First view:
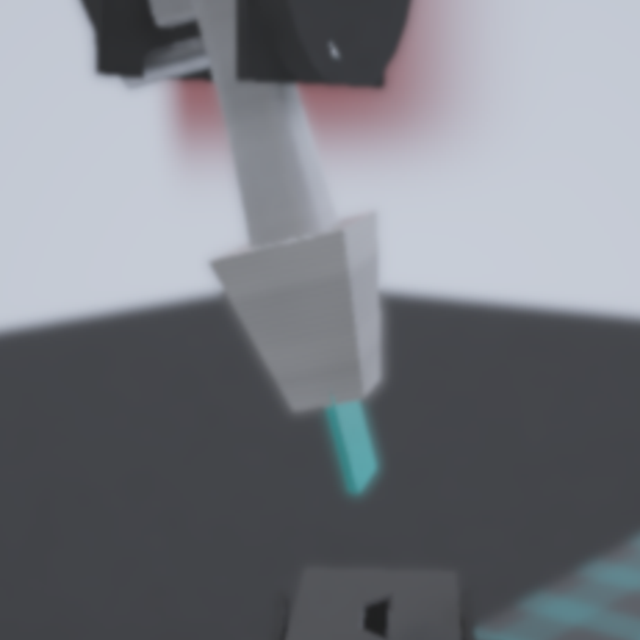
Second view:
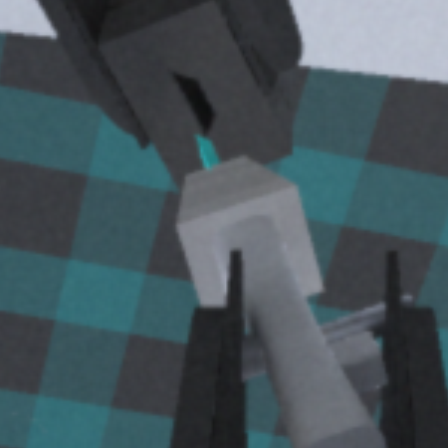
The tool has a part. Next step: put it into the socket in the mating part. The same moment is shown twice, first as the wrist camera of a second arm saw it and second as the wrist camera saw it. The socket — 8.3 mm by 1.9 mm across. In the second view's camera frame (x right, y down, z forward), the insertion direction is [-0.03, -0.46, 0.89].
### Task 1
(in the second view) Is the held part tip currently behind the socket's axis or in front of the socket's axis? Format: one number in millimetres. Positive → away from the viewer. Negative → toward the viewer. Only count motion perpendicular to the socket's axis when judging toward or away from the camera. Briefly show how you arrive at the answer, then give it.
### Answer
The second view: tip at (209, 159), socket at (197, 101)
The first view: tip at (361, 482), socket at (375, 615)
Let g be the gap along the axis, d the offset away from the second view's camera, and s the offset to the right in the second view
s ≈ 1.8 mm
In the second view it looks 5.7 mm out along the axis: 0.49 g + 0.87 d - 0.01 s = 5.7
In the first view it looks 10.3 mm out along the axis: 0.92 g + 0.34 d + 0.21 s = 10.3
Solving: g = 10.6 mm, d = 0.6 mm
Final answer: +0.6

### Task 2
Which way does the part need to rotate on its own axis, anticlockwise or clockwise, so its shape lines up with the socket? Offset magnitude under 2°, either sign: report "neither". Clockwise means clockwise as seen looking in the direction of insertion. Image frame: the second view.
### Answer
Anticlockwise

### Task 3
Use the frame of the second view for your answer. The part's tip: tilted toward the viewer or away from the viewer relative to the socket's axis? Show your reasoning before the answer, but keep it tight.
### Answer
Tip at (209, 159)
30 mm back along its center line: (277, 317)
If it were straight, that would be at (191, 358)
The difference has a component of 39.0 px toward the viewer
At about 9.92 px/mm, that's 39.0 / 9.92 = 3.9 mm
Its tail end leans asin(3.9 / 30) = 7° that way, so its tip points away from the viewer
Final answer: Away
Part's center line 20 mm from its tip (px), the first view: (296, 237)
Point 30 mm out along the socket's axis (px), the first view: (379, 241)
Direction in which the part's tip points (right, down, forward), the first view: [0.24, 0.95, 0.21]
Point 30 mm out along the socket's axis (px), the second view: (178, 270)
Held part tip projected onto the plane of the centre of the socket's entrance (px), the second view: (213, 107)
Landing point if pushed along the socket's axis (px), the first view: (360, 608)

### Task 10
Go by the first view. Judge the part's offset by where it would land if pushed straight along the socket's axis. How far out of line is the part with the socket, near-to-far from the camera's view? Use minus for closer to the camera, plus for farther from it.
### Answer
+1.4 mm

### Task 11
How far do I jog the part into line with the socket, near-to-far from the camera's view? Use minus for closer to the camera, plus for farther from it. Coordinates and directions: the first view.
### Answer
-1.4 mm
